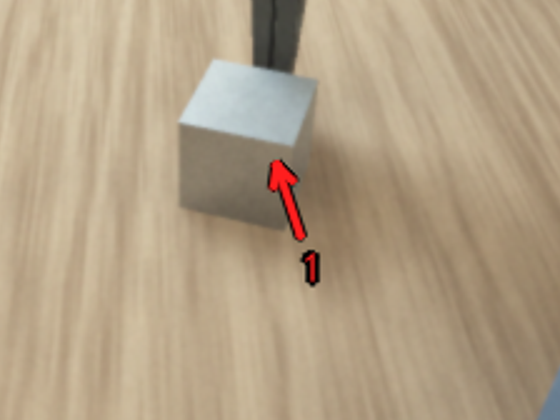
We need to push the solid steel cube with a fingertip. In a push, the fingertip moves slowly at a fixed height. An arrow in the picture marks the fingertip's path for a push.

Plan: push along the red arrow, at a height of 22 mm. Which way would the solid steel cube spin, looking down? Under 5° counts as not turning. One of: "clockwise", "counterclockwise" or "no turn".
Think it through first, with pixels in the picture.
The push goes from (300, 236) to (276, 164).
In the picture, it goes mostly up.
The center of mass is at (248, 143). Projected to the push's height, it's at (249, 134).
The push's line passes right of the center of mass.
Pushing up, right of the center of mass, turns it counterclockwise.
Answer: counterclockwise
